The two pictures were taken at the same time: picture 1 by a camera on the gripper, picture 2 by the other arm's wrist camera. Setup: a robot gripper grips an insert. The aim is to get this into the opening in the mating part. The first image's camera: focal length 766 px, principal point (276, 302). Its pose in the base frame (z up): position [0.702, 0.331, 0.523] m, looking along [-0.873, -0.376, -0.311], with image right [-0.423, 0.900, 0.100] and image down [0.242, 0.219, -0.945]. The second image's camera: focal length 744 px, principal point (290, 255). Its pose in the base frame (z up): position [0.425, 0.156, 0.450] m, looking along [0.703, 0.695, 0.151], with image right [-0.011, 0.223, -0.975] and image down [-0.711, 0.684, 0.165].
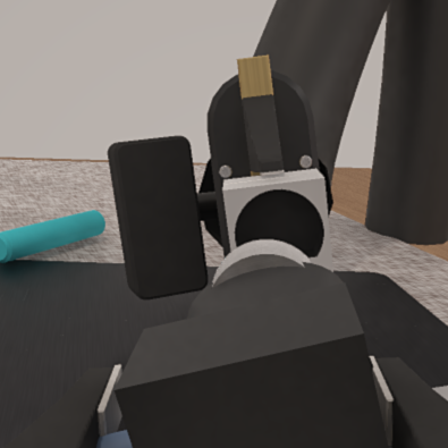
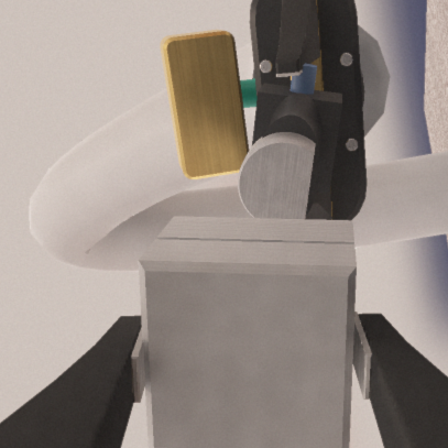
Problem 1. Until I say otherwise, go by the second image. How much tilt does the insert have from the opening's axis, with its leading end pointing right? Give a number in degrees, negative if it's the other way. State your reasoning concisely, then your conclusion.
Leading end at (283, 186)
50 mm back along its center line: (293, 145)
If it were straight, that would be at (293, 151)
The difference has a component of 1.7 px left
At about 3.27 px/mm, that's 1.7 / 3.27 = 0.5 mm
Its back end leans asin(0.5 / 50) = 1° that way, so its leading end points right
Answer: 1
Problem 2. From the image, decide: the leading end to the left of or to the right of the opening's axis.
Left
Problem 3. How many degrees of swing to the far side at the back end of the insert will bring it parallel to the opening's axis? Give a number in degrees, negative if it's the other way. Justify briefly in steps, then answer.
Leading end at (283, 186)
50 mm back along its center line: (293, 145)
If it were straight, that would be at (293, 151)
The difference has a component of 6.0 px to the near side
At about 3.25 px/mm, that's 6.0 / 3.25 = 1.8 mm
Its back end leans asin(1.8 / 50) = 2° that way, so its leading end points to the far side
Answer: 2
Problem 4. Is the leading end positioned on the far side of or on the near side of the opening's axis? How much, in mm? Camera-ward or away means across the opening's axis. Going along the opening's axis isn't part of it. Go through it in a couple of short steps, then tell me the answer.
Leading end at (283, 186), opening at (262, 301)
Gap along the axis ≈ 62.1 mm
Pushed straight in, it lands at (257, 268)
Its miss has a component of 31.2 px to the near side
Scale that way ≈ 5.69 px/mm
Offset = 31.2 / 5.69 = 5.5 mm
Answer: Near side, 5.5 mm
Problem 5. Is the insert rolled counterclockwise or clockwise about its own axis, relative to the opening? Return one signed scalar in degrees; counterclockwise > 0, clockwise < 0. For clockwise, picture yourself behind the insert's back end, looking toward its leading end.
7
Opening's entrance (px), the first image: (279, 234)
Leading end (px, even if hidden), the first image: (266, 291)
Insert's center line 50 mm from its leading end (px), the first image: (265, 385)
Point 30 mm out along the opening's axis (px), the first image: (285, 257)
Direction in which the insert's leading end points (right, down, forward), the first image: [-0.01, -0.28, 0.96]
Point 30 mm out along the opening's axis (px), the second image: (276, 248)
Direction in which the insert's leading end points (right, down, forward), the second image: [-0.06, 0.34, -0.94]
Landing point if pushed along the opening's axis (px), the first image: (258, 233)
